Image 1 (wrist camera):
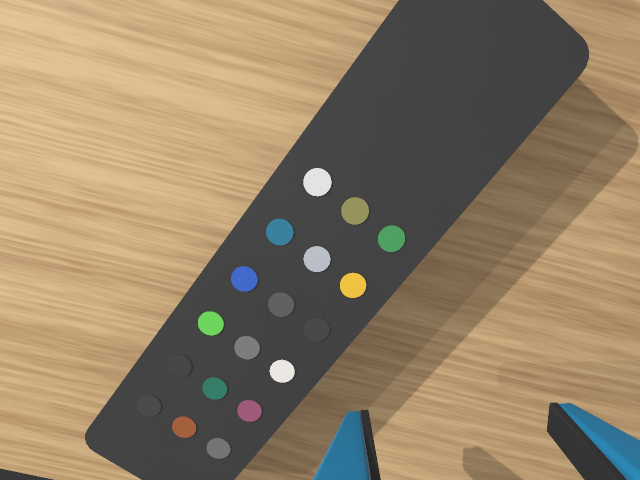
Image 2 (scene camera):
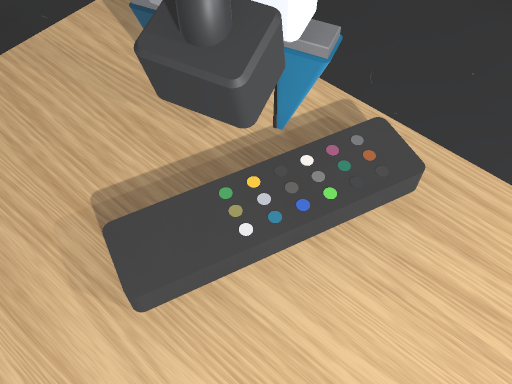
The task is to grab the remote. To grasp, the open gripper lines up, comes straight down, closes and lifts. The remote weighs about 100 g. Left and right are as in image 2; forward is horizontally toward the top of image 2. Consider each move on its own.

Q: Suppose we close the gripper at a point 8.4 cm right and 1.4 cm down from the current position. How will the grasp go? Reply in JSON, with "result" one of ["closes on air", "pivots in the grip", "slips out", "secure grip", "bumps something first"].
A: {"result": "slips out"}

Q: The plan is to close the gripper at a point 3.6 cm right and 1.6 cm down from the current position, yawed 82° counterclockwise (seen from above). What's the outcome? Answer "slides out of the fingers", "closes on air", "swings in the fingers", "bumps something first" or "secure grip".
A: bumps something first
